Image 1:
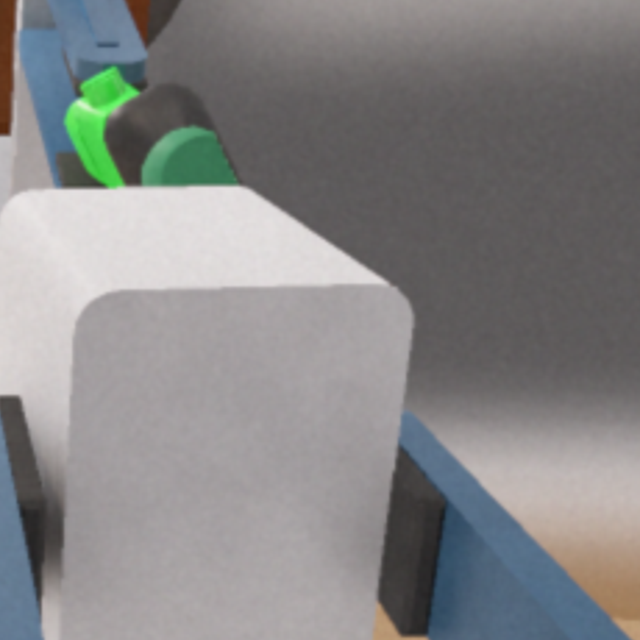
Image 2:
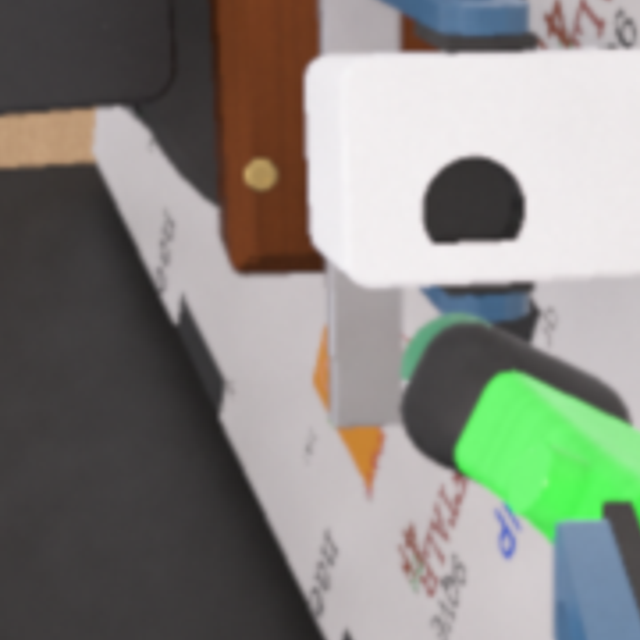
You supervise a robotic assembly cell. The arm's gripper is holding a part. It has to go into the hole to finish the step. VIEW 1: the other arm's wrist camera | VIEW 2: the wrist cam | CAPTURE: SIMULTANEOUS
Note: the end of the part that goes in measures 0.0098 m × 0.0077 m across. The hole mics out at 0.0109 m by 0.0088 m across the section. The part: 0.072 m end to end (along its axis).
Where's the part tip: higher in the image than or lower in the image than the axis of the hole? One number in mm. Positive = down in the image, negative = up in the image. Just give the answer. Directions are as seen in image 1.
-8

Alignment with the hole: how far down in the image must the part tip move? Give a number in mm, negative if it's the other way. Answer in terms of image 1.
8

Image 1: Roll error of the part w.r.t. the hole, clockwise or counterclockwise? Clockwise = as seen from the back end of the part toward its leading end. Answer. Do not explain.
Clockwise

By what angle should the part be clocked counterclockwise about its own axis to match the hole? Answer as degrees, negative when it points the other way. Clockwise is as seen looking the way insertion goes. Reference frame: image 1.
28.3

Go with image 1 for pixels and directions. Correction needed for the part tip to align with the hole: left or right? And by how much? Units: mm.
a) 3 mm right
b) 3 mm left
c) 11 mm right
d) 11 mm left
d

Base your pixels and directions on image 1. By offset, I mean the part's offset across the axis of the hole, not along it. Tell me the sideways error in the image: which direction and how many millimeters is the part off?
Right, 11 mm

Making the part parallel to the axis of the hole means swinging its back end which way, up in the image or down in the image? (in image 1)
Up

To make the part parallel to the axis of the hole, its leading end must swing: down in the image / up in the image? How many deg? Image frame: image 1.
6.1° down

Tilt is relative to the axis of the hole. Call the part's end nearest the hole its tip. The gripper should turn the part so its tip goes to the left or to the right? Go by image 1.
So the tip goes to the right.

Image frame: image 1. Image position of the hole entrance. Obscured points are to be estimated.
[167, 339]

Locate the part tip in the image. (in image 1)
[206, 181]

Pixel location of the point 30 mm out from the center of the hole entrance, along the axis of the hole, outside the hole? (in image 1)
[92, 253]

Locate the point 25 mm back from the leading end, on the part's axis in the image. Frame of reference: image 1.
[163, 161]

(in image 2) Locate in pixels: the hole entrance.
[473, 210]

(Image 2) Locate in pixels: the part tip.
[452, 366]

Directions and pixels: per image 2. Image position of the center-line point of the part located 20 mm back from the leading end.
[524, 426]

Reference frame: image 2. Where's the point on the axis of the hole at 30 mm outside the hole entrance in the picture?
[538, 239]

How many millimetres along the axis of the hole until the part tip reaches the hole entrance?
29 mm

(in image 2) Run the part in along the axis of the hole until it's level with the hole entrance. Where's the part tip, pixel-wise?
[402, 322]

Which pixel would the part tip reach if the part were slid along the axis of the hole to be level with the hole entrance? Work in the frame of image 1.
[301, 250]

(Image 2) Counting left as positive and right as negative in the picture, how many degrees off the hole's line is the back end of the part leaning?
-6.2°

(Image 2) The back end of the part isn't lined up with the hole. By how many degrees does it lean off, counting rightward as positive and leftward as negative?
+6.2°
